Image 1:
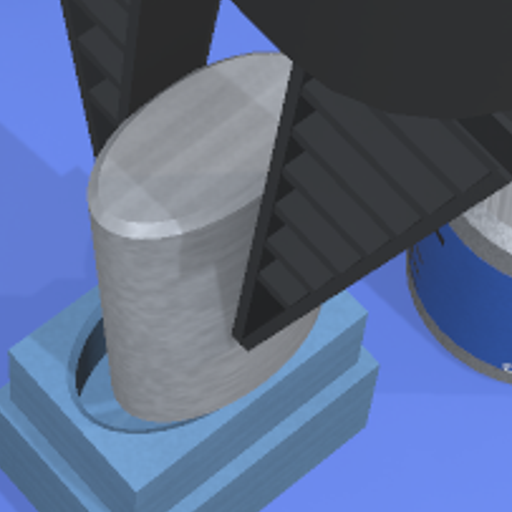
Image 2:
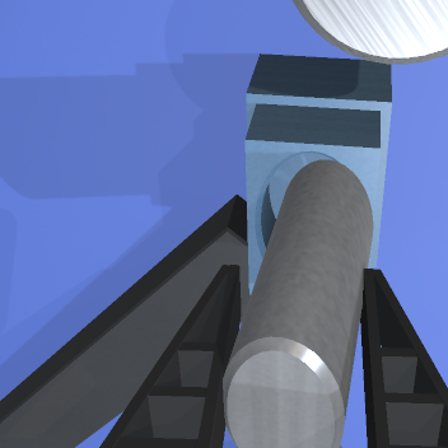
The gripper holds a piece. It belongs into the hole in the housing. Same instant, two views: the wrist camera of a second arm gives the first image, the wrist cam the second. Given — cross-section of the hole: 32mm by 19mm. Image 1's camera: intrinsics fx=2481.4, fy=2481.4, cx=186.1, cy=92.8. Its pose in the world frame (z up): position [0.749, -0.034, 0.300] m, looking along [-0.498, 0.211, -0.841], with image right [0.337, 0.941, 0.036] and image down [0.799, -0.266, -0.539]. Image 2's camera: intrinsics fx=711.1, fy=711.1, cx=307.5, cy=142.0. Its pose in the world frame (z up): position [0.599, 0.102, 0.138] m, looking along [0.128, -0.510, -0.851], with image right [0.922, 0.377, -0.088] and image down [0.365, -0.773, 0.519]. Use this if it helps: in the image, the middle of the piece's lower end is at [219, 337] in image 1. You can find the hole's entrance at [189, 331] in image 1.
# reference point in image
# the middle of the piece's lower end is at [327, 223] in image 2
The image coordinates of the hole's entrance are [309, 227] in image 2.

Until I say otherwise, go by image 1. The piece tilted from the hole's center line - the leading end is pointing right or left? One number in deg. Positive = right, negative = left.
4
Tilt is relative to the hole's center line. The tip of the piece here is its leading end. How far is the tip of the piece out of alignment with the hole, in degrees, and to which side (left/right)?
4 degrees, right
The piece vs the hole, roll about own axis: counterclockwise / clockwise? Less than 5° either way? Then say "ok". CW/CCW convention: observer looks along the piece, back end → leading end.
ok
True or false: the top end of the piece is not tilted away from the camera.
False
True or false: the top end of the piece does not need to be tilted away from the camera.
True
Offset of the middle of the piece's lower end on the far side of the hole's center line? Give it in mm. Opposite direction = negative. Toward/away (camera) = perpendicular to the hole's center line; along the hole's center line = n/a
-1.0
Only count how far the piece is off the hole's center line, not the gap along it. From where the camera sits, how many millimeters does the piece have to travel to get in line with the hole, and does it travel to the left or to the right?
3.6 mm, to the left
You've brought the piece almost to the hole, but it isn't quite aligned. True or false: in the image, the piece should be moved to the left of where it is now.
True
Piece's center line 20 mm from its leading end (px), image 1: [214, 249]
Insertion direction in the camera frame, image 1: [-0.04, 0.54, 0.84]
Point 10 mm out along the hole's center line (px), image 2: [305, 262]
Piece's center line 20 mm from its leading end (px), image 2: [308, 300]
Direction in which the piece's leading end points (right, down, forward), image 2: [0.17, -0.53, 0.83]
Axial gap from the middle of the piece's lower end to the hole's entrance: 0.9 mm
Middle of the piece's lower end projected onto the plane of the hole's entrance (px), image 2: [327, 220]
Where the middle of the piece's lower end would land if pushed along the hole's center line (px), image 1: [218, 340]
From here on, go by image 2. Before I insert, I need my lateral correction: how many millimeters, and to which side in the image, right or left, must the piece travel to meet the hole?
3.1 mm, left
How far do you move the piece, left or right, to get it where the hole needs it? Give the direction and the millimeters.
3.1 mm left
